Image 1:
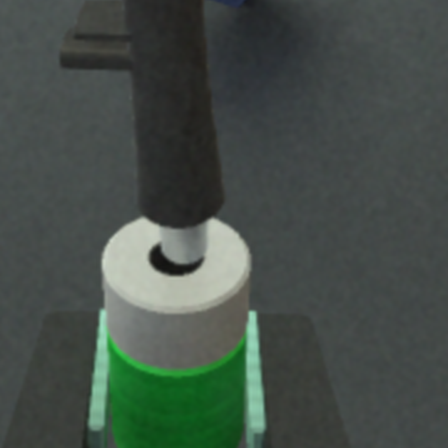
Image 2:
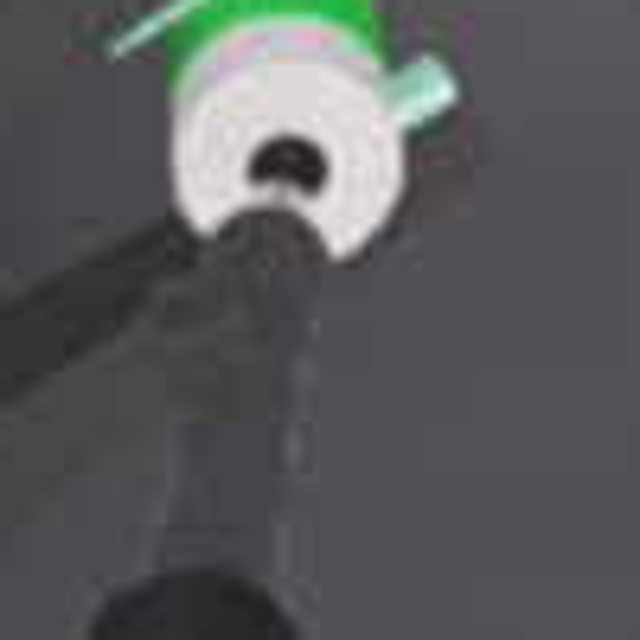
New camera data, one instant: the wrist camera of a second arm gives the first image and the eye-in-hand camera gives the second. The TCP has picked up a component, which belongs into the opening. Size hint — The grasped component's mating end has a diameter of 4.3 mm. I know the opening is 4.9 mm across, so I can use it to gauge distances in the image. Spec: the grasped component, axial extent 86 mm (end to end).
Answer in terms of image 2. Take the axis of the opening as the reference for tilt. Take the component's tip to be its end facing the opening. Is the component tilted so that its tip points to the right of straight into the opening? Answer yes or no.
yes
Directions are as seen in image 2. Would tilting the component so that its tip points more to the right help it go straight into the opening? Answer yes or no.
no
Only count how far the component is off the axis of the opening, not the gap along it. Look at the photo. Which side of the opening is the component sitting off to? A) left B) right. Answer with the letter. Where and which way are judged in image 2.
A
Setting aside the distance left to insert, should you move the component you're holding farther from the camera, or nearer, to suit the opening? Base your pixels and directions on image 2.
Nearer
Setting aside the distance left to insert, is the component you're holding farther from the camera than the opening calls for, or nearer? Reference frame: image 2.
Farther
